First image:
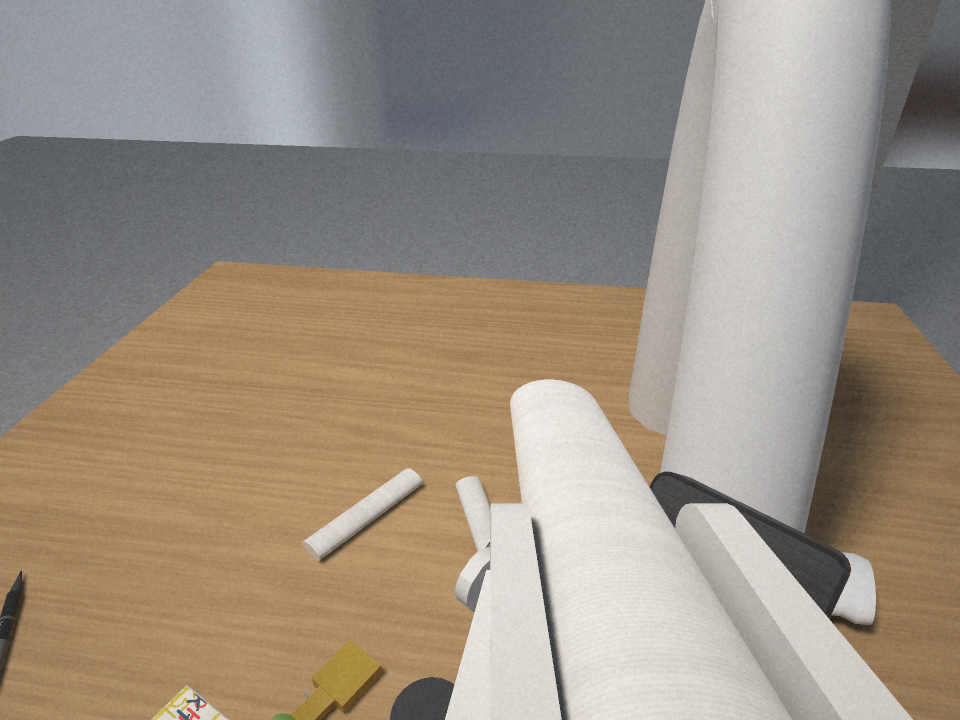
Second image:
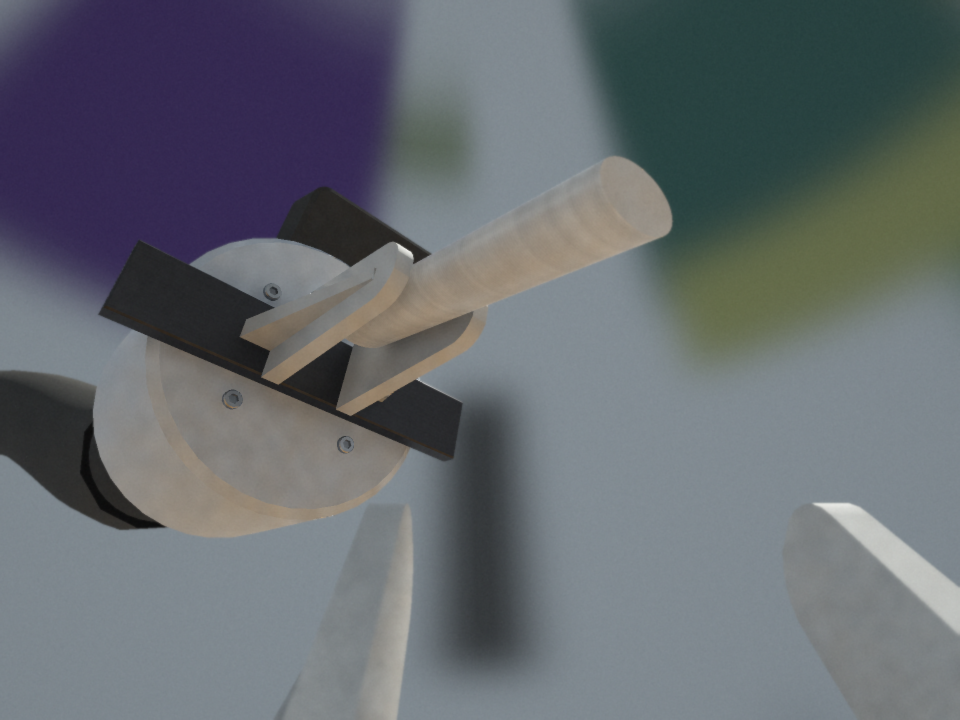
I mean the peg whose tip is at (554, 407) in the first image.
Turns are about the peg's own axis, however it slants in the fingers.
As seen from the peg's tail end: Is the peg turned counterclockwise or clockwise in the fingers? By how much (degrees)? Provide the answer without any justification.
Clockwise, 8 degrees
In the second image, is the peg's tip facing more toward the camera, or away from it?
Toward
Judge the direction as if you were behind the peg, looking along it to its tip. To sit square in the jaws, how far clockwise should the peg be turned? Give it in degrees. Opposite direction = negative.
-8
